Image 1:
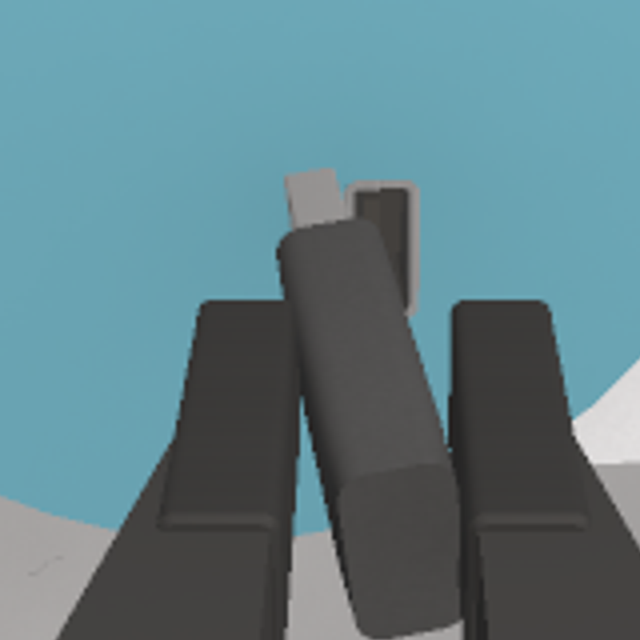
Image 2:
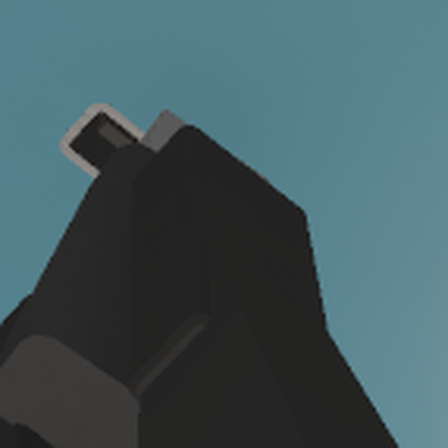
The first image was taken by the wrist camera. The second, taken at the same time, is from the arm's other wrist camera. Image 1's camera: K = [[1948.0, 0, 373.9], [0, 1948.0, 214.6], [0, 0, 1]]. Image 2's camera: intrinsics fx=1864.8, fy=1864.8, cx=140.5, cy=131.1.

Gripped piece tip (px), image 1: (316, 227)
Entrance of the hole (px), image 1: (381, 251)
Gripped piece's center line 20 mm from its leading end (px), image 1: (350, 354)
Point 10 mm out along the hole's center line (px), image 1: (388, 302)
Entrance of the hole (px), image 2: (134, 167)
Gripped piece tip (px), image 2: (205, 160)
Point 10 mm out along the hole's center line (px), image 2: (126, 213)
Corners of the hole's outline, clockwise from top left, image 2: (100, 108), (201, 189), (167, 224), (66, 145)
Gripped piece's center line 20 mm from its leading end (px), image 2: (161, 261)
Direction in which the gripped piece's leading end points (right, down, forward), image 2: [0.21, -0.41, 0.89]
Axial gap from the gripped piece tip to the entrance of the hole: 2.6 mm
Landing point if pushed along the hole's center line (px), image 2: (206, 149)
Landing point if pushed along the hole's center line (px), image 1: (315, 214)

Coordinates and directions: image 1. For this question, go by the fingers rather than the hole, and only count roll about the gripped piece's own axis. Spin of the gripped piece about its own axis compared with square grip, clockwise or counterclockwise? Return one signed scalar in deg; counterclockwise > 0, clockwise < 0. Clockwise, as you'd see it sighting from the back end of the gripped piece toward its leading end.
6

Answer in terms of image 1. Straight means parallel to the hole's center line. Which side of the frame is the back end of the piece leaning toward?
Right

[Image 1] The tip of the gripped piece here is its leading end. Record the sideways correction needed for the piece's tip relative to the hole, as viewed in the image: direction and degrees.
Right, 6°

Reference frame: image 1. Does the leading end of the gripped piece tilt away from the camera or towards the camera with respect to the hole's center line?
Towards

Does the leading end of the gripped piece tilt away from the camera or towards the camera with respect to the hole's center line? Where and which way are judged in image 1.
Towards

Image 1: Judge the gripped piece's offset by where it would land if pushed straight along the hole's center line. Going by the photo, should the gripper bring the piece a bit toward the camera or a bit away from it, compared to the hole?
A bit away from the camera, 4.3 mm.

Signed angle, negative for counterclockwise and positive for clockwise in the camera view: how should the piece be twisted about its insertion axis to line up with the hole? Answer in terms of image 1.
7°

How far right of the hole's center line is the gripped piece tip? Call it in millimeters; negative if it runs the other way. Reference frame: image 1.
-5.7

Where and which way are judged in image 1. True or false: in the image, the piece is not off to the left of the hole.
False

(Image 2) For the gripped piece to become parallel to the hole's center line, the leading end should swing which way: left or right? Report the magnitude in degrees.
8° left

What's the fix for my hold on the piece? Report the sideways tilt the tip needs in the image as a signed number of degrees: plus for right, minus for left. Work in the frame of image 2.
-8°
